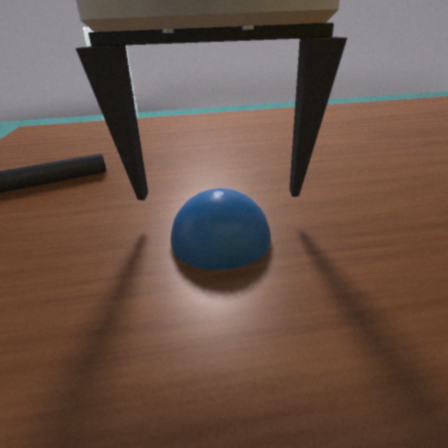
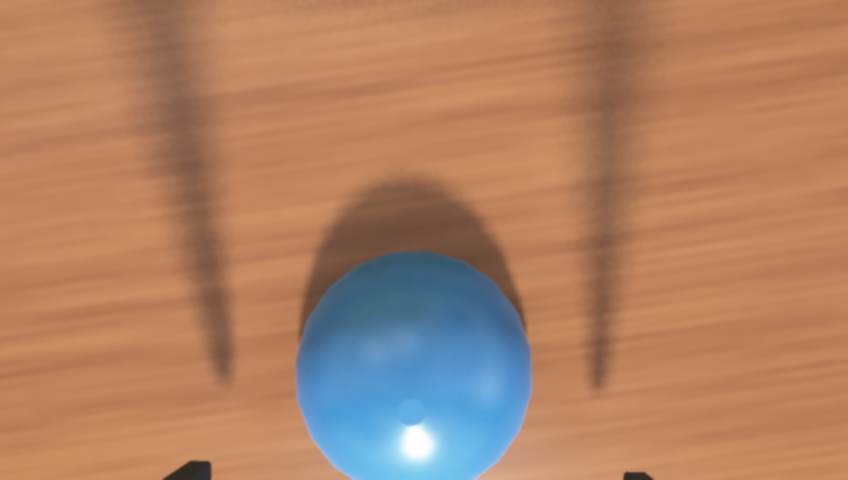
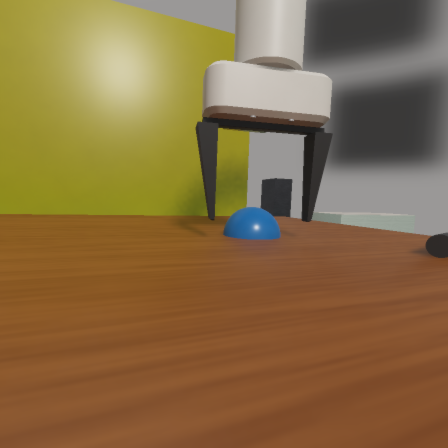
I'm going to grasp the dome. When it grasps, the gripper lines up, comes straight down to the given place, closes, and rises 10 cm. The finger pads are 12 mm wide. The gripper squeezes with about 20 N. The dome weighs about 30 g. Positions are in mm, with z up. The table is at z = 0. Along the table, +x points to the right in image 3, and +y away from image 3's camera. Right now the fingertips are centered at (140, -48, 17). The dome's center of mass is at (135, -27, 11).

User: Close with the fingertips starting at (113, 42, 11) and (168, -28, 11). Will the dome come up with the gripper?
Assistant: No
